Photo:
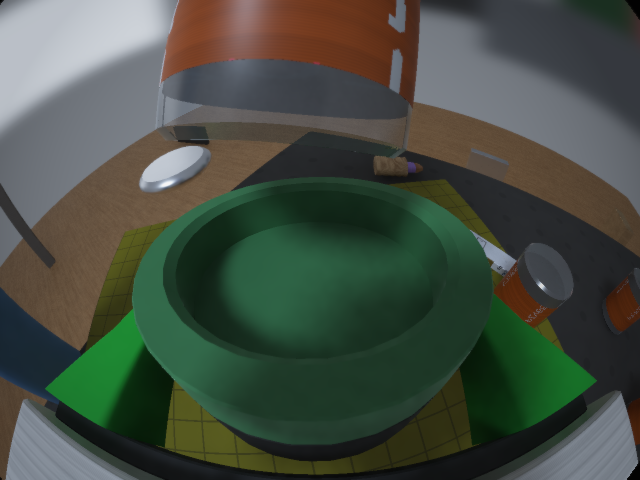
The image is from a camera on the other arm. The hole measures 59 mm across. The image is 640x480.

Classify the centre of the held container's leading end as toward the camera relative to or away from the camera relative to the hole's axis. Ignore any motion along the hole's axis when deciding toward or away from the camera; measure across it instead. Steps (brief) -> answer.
Leading end at (280, 142), hole at (309, 229)
Gap along the axis ≈ 17.8 mm
Pushed straight in, it lands at (287, 219)
Its miss has a component of 11.2 px away from the camera
Scale that way ≈ 2.09 px/mm
Offset = 11.2 / 2.09 = 5.4 mm
So: away

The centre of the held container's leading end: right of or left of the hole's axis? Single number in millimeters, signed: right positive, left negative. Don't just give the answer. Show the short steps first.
Leading end at (280, 142), hole at (309, 229)
Gap along the axis ≈ 17.8 mm
Pushed straight in, it lands at (287, 219)
Its miss has a component of 21.4 px left
Scale that way ≈ 4.49 px/mm
Offset = 21.4 / 4.49 = 4.8 mm
So: -4.8

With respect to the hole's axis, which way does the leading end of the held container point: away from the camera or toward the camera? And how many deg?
9 degrees toward

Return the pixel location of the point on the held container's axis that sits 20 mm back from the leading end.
(292, 52)

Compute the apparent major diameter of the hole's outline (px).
278

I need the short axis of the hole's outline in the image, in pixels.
166

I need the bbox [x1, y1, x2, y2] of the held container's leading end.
[166, 139, 393, 158]

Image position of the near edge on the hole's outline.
(328, 349)

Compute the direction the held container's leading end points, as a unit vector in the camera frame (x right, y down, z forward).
[-0.12, 0.92, 0.37]

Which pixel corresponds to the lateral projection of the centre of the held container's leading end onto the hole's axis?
(305, 145)

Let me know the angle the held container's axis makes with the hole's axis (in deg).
13
